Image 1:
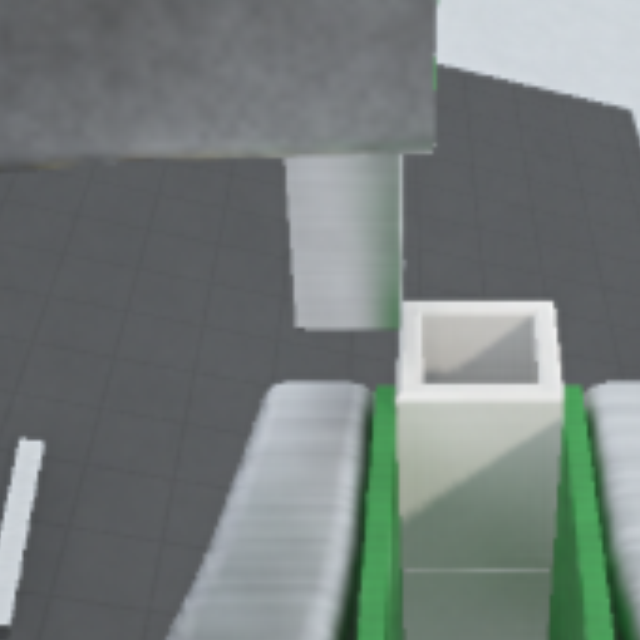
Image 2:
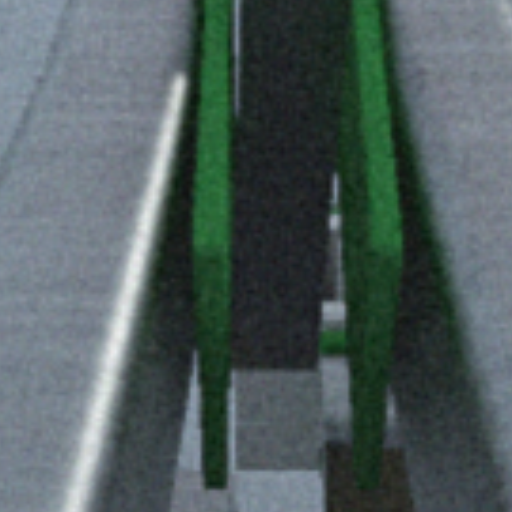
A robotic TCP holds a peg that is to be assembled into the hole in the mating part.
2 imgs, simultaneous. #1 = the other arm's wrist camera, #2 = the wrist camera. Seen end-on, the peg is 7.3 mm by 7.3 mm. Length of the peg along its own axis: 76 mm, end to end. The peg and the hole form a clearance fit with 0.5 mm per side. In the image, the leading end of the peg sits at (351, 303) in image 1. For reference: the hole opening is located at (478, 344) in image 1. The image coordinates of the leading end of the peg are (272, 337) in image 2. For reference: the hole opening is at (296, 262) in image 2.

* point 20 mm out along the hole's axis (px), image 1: (482, 90)
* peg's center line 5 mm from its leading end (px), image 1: (349, 246)
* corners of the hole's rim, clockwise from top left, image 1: (421, 310), (533, 310), (539, 381), (419, 381)
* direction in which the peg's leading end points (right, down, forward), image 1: [-0.02, 0.76, 0.65]
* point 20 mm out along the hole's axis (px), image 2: (300, 115)
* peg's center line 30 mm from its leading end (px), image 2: (287, 90)
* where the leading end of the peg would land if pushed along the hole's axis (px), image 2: (272, 350)
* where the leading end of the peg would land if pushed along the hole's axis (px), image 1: (353, 326)
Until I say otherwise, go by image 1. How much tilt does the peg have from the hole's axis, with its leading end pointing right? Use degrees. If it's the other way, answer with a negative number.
-1
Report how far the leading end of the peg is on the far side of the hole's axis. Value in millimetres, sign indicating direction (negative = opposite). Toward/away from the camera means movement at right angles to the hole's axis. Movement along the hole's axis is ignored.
3
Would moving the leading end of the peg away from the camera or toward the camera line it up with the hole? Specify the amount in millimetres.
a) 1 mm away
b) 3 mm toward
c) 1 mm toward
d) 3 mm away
b
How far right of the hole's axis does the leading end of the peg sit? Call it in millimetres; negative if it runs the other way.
-9
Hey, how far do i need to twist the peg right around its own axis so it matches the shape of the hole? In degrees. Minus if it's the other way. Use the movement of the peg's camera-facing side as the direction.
0
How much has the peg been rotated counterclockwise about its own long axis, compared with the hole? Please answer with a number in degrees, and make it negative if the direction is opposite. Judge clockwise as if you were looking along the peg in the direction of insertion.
0
